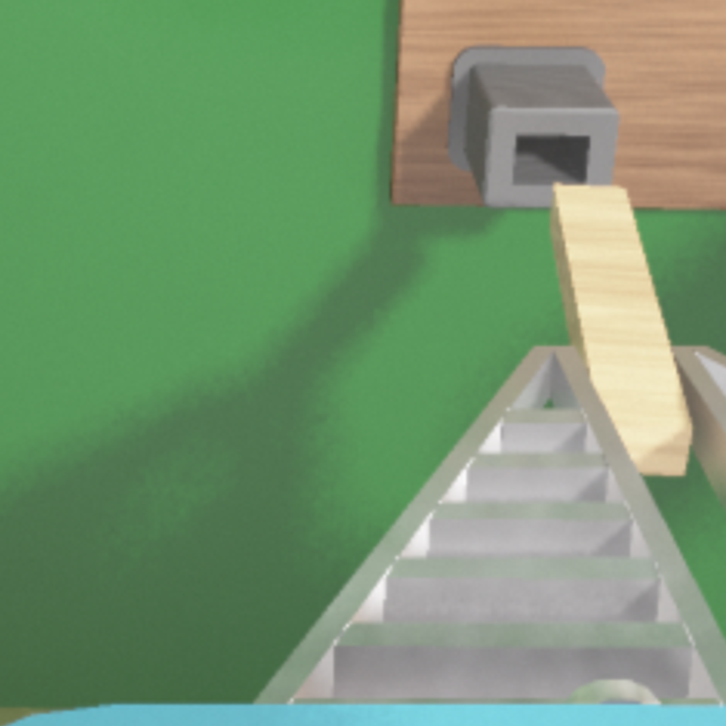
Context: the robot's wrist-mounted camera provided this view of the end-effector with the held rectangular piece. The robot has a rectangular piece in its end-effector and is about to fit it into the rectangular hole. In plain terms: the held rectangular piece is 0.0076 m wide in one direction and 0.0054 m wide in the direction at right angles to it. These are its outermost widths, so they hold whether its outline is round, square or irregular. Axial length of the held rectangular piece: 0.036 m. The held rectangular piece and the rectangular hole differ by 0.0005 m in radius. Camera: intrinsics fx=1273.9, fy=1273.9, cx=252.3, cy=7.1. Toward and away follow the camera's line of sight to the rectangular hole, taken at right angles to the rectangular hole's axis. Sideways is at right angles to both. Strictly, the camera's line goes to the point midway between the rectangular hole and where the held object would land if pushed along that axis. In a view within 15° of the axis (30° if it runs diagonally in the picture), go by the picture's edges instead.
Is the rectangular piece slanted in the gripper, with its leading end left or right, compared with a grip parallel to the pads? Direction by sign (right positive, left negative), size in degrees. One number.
6
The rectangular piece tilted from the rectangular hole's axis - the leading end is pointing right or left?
Right
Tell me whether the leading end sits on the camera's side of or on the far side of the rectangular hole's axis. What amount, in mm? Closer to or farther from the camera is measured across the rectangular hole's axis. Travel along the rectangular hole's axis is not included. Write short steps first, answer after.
Leading end at (586, 206), rectangular hole at (551, 160)
Gap along the axis ≈ 9.5 mm
Pushed straight in, it lands at (566, 169)
Its miss has a component of 14.5 px away from the camera
Scale that way ≈ 7.75 px/mm
Offset = 14.5 / 7.75 = 1.9 mm
Final answer: Far side, 1.9 mm
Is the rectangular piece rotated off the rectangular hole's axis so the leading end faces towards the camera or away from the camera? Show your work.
If it were straight, the rectangular piece would be seen about 30° from end-on
It's seen about 35° from end-on
Its rear end leans 35 - 30 = 5° away from the camera, so its leading end points towards the camera
Final answer: Towards
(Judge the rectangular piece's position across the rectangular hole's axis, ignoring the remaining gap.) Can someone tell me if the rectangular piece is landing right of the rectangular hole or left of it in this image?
It's landing right of it.
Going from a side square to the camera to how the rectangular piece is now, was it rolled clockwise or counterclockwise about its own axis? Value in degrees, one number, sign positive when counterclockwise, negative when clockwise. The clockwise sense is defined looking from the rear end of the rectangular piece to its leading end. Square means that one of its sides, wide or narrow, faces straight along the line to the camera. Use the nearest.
-17
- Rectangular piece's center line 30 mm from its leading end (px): (631, 401)
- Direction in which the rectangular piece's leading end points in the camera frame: [0.10, -0.43, 0.89]
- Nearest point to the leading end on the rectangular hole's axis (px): (570, 197)
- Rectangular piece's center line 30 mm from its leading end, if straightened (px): (671, 365)
